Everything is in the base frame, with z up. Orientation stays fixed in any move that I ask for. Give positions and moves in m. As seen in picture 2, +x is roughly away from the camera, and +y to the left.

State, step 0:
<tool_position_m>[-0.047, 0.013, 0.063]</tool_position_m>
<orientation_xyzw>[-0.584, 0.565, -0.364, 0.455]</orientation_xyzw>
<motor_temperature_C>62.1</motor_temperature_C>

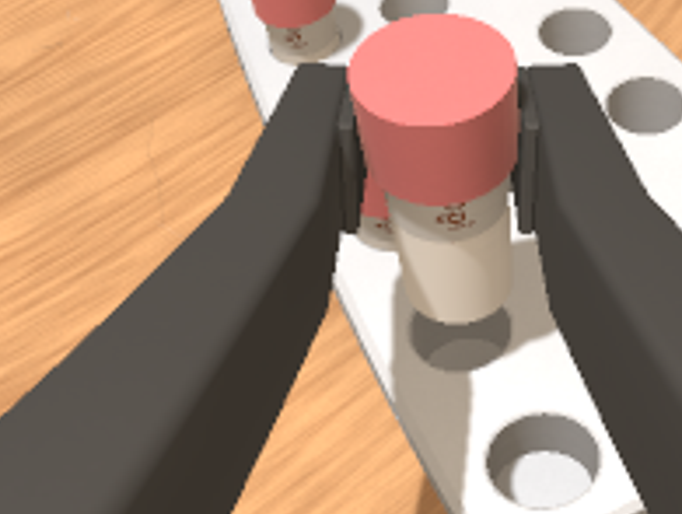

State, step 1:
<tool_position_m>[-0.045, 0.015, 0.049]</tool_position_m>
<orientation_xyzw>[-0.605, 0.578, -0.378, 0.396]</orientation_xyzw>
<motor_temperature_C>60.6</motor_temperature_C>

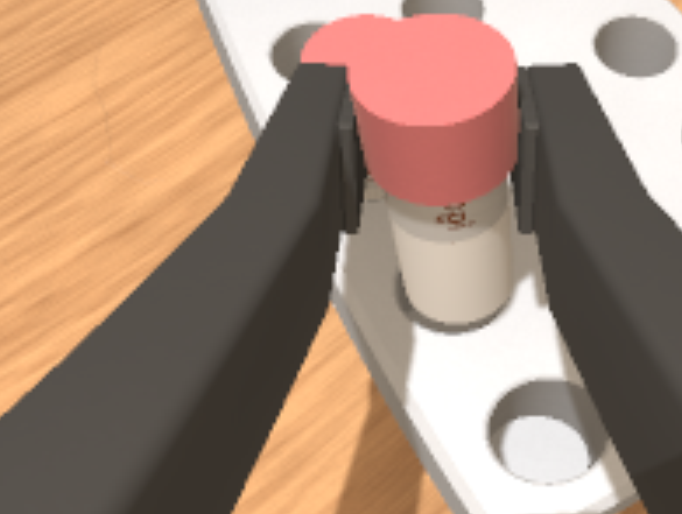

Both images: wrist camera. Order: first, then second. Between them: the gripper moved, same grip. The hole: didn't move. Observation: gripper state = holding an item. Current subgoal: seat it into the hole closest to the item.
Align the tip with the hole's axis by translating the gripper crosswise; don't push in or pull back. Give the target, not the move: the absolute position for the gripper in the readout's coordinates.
[-0.044, 0.016, 0.049]

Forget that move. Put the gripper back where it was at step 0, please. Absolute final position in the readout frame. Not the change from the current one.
[-0.047, 0.013, 0.063]

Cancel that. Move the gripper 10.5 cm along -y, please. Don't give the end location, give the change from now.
[0.000, -0.105, 0.000]
